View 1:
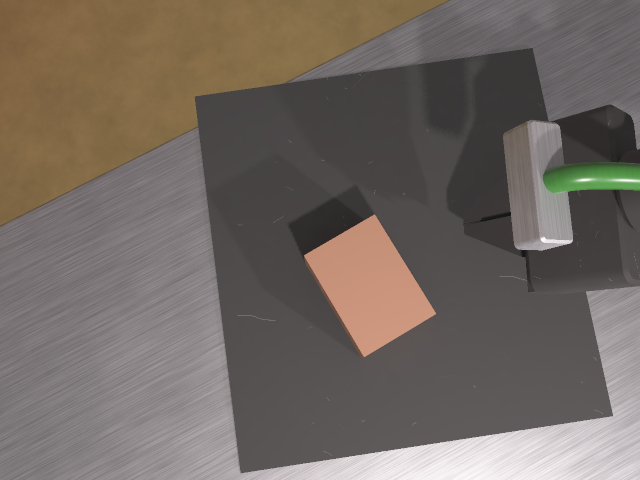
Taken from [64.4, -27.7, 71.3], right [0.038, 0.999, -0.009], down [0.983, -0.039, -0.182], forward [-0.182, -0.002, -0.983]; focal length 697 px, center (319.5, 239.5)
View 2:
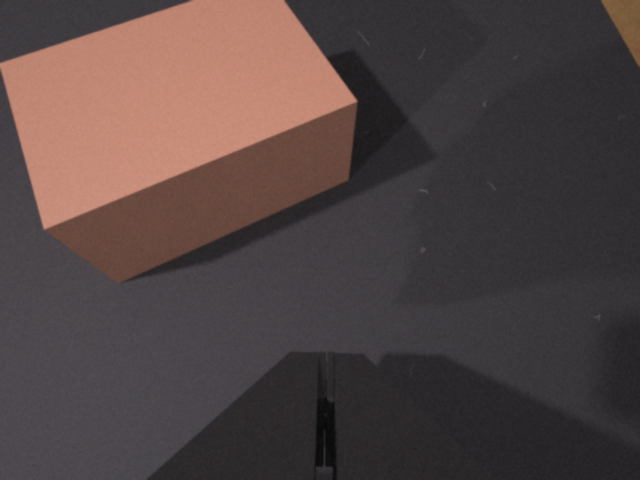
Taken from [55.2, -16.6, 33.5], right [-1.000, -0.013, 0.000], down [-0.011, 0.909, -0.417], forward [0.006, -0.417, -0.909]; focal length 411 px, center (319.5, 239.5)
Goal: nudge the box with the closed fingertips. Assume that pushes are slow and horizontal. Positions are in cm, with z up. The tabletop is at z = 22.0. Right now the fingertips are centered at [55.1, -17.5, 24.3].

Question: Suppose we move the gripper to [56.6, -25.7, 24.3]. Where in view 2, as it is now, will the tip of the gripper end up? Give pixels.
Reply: [277, 90]

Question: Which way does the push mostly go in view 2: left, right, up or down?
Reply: up

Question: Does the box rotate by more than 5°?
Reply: Yes
